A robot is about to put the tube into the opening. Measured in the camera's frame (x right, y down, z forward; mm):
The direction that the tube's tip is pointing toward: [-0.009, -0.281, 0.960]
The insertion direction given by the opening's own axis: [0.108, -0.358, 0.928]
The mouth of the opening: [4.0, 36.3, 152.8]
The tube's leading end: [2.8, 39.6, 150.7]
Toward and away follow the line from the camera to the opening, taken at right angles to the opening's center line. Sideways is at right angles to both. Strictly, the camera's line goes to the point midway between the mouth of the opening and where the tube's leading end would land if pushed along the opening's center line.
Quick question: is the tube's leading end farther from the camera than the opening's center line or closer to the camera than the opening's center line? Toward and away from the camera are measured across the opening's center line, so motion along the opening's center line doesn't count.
farther
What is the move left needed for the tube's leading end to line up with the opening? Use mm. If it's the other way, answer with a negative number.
-0.6
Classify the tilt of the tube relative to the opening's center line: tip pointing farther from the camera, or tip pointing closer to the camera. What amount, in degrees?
farther, 6°
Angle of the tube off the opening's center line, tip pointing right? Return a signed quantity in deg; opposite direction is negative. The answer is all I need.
-6
